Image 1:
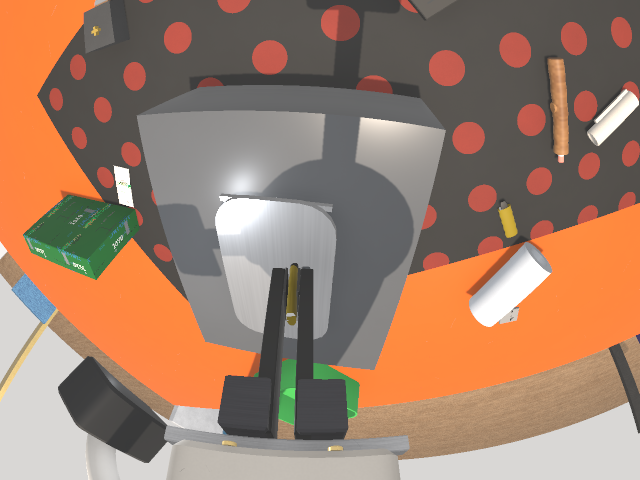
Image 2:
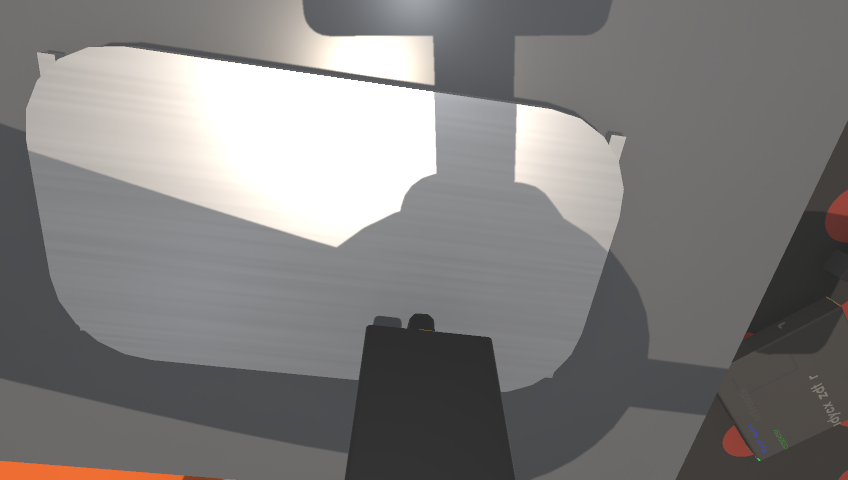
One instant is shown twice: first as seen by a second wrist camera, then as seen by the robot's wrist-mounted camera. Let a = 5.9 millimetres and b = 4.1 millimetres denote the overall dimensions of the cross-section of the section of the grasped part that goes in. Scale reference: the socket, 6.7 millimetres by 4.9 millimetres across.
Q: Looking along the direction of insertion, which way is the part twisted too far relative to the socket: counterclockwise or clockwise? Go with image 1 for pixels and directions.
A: counterclockwise

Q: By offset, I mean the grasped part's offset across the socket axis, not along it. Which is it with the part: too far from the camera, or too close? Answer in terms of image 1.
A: Too close to the camera, 5.5 mm.

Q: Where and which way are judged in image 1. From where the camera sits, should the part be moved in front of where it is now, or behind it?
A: behind

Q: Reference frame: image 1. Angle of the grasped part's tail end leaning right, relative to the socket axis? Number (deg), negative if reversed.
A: 9

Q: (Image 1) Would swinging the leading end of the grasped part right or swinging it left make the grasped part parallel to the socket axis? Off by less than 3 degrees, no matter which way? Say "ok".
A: right
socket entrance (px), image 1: (305, 270)
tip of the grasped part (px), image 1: (294, 265)
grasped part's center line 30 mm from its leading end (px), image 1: (291, 308)
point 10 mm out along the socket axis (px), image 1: (302, 283)
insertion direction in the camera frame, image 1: [0.14, -0.62, 0.77]
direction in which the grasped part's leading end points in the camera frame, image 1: [-0.01, -0.63, 0.78]
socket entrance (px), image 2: (387, 326)
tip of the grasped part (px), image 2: (421, 318)
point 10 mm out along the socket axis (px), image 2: (385, 354)
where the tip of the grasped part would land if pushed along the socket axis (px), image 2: (420, 308)
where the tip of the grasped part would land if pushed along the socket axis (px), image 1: (296, 260)

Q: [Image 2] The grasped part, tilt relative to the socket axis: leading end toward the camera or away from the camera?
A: toward

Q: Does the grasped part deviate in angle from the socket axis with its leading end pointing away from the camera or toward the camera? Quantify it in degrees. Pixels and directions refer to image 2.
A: toward, 9 degrees
